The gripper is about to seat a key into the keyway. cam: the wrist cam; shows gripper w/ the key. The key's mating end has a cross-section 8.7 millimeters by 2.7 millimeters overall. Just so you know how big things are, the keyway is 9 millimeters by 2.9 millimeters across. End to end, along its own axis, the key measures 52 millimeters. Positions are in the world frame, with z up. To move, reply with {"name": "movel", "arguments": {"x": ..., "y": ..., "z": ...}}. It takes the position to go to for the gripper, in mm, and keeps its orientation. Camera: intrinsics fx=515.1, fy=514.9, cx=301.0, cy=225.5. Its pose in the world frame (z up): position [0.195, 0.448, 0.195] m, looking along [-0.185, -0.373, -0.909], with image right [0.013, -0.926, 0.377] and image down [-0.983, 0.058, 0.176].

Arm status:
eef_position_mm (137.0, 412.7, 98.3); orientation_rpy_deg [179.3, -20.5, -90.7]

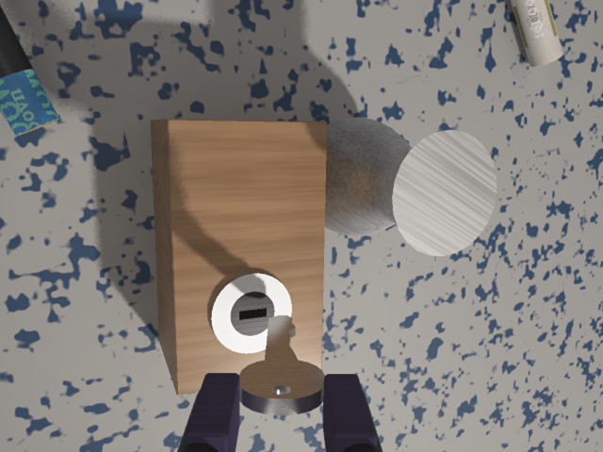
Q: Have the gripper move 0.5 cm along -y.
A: {"name": "movel", "arguments": {"x": 137.0, "y": 407.7, "z": 98.3}}
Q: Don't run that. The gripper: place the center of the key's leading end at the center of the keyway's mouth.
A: {"name": "movel", "arguments": {"x": 136.7, "y": 419.8, "z": 90.1}}
